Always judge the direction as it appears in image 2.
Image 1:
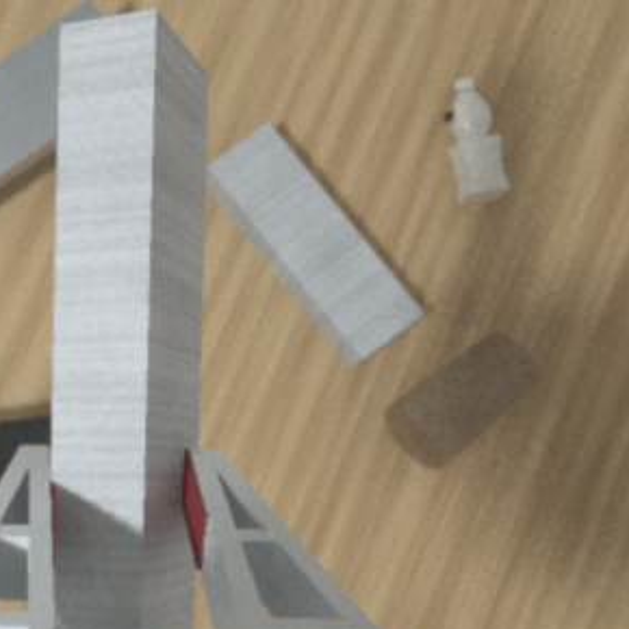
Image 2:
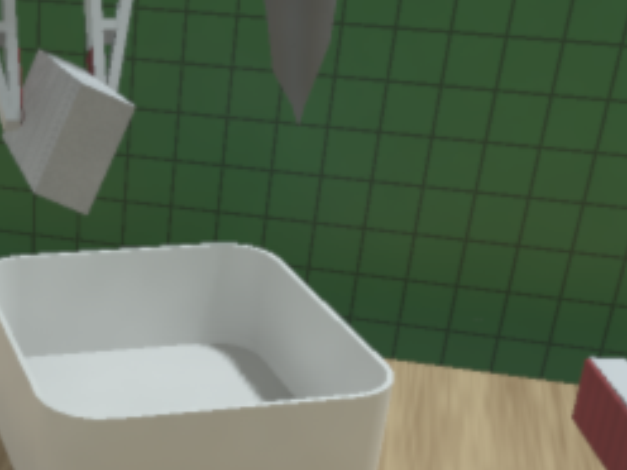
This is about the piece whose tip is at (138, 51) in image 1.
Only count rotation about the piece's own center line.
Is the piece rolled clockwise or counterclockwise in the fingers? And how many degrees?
Clockwise, 24°
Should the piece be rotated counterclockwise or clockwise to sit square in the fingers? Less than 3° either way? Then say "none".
Counterclockwise
